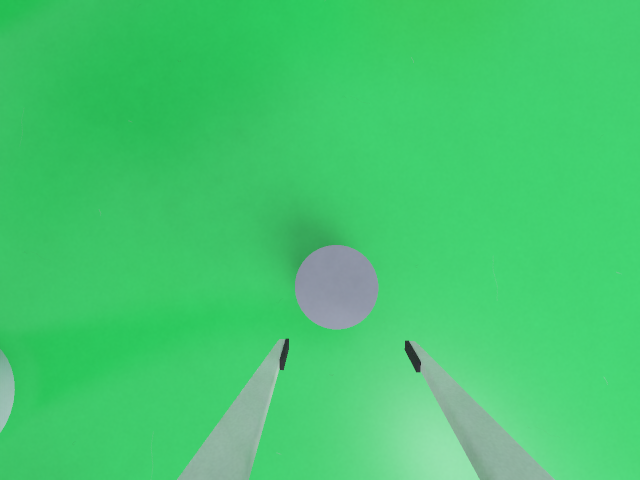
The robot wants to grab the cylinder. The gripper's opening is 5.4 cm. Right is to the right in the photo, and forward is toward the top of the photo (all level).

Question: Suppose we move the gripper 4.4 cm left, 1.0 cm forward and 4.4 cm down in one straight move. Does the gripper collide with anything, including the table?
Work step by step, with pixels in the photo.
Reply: Path of the gripper's tip: [346, 343] to [271, 309]
Height above the table: 7.1 cm to 2.8 cm
After 3.1 cm, a finger hits the cylinder at [354, 325].
Answer: Yes.
